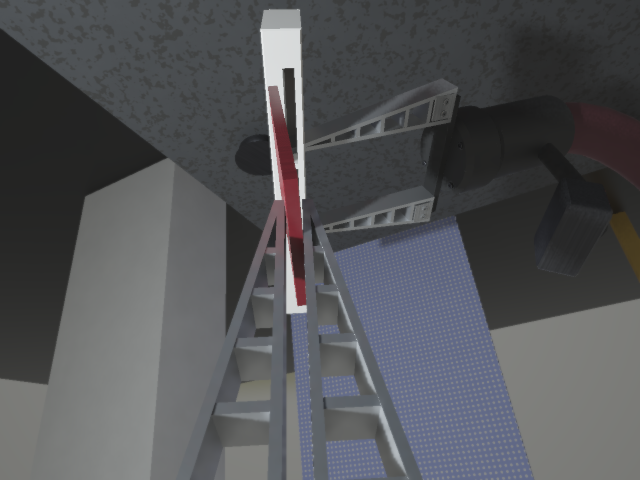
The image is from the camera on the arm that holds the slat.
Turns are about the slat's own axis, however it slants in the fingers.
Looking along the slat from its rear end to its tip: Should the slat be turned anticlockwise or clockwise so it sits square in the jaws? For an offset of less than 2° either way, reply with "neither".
Clockwise
